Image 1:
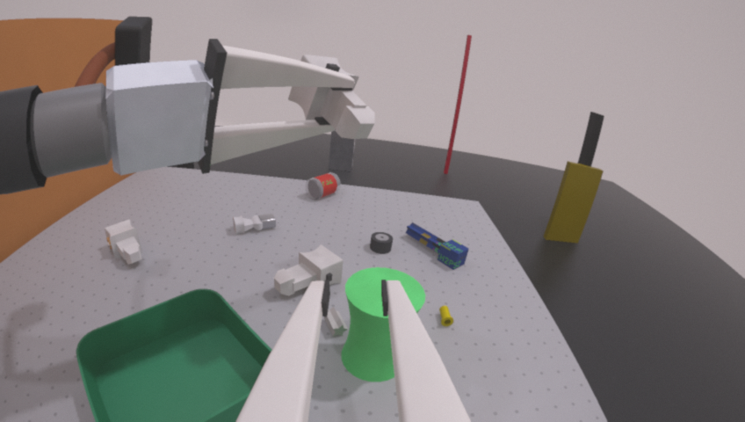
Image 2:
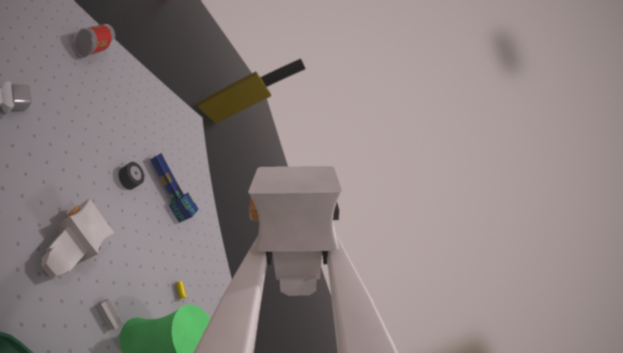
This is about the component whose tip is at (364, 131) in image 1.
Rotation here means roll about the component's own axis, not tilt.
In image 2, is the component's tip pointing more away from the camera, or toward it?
away

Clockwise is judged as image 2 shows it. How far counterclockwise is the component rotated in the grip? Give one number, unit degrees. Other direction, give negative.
1

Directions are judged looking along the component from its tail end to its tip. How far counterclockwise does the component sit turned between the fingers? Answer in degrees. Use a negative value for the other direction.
1

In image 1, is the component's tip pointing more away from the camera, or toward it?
toward
